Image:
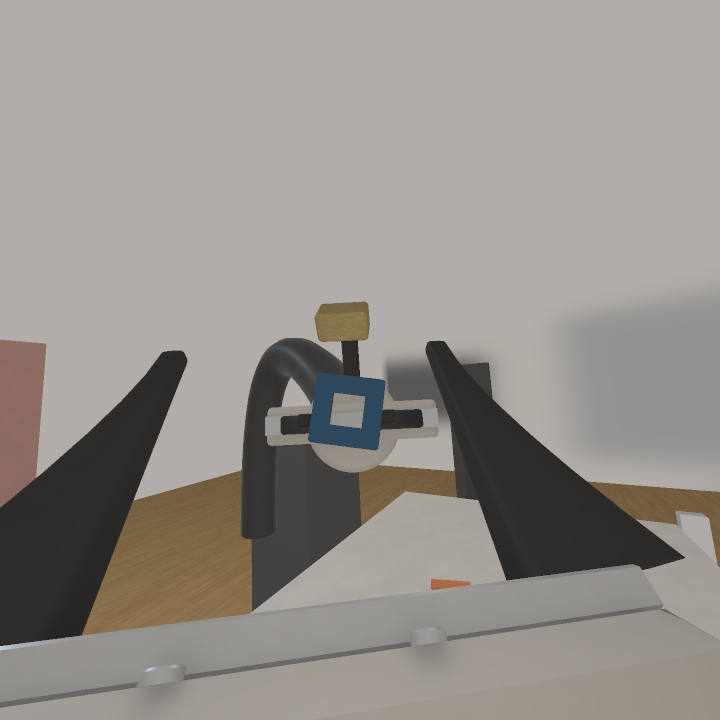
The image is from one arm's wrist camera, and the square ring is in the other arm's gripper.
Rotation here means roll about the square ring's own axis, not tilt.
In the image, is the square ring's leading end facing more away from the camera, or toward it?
Toward
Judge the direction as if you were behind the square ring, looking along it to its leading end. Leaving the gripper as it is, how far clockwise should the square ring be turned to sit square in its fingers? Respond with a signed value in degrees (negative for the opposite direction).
+10
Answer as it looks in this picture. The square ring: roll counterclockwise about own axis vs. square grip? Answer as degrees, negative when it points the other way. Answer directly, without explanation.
-10
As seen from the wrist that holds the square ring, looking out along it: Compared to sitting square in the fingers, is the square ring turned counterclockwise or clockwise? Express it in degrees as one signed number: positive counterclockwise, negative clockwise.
+10
